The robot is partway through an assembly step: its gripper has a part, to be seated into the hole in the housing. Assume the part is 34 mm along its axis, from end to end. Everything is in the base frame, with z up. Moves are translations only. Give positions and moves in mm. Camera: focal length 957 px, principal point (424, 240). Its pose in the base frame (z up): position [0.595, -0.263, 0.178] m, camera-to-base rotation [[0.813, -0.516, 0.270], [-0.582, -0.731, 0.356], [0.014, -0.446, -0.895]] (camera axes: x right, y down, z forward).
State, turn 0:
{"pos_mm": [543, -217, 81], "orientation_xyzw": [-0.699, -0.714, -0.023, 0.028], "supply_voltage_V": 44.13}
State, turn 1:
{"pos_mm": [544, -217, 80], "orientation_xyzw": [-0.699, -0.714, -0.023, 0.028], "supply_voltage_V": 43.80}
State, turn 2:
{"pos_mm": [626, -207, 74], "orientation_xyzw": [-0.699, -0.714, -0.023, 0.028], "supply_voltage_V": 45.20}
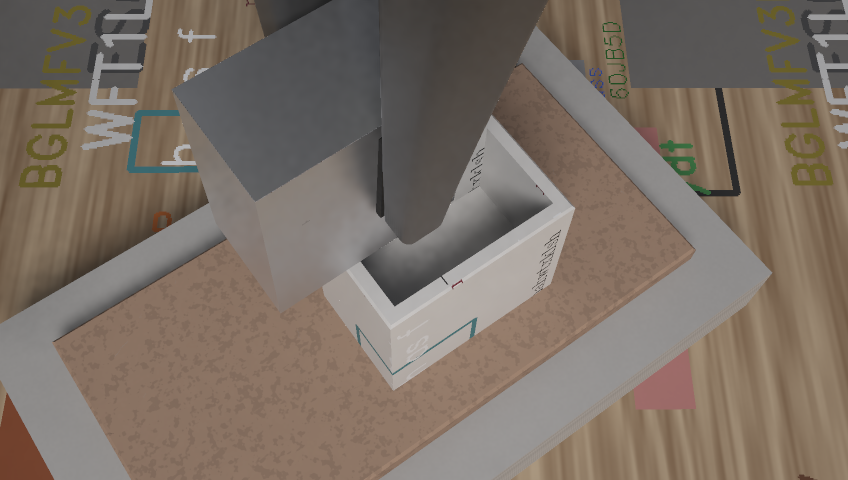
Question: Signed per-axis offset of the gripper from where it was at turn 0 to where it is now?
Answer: [83, 10, -7]
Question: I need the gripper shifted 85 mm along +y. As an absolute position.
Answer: [626, -122, 74]
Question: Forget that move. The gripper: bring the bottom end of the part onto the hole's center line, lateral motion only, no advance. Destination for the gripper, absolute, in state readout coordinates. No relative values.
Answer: [642, -211, 74]
